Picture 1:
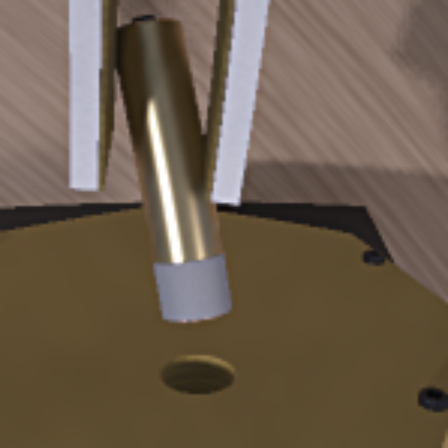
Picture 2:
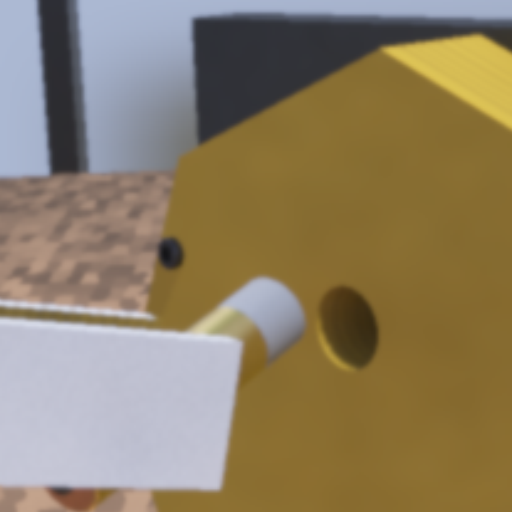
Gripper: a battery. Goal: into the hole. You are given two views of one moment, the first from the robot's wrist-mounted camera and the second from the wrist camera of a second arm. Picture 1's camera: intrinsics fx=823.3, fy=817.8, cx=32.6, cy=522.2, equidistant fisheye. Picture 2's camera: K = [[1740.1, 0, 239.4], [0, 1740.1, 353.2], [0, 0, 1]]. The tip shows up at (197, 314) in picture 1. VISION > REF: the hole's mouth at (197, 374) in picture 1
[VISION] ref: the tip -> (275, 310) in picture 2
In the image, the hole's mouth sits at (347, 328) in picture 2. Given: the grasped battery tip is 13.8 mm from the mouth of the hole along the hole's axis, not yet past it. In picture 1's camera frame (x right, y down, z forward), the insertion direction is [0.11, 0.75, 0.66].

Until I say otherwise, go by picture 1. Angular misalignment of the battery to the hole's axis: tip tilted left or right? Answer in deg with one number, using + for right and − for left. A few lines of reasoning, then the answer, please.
Tip at (197, 314)
30 mm back along its center line: (163, 117)
If it were straight, that would be at (192, 120)
The difference has a component of 29.6 px left
At about 7.24 px/mm, that's 29.6 / 7.24 = 4.1 mm
Its tail end leans asin(4.1 / 30) = 8° that way, so its tip points right
Final answer: 8

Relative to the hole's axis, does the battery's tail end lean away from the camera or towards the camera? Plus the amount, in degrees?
away, 16°

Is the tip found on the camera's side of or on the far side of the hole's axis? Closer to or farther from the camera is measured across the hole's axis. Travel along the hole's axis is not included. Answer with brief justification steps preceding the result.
Picture 1: tip at (197, 314), hole at (197, 374)
Picture 2: tip at (275, 310), hole at (347, 328)
Let g be the gap along the axis, d the offset away from picture 1's camera, and s the offset to the right in picture 1
s ≈ 0.0 mm
In picture 1 it looks 9.0 mm out along the axis: 0.85 g + 0.52 d = 9.0
In picture 2 it looks -4.9 mm across the axis (down is positive): 0.94 d - 0.33 s = -4.9
Solving: g = 13.8 mm, d = -5.2 mm
Final answer: camera's side

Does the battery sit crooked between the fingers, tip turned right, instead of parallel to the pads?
yes
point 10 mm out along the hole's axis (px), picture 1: (197, 320)
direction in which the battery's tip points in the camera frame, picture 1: [0.20, 0.90, 0.40]
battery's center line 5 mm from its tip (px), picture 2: (254, 327)
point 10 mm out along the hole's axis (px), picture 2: (296, 342)
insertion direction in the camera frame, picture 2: [0.74, -0.20, 0.64]
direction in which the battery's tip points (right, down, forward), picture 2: [0.60, -0.48, 0.64]
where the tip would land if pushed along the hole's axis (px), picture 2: (345, 292)
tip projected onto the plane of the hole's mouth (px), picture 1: (197, 391)
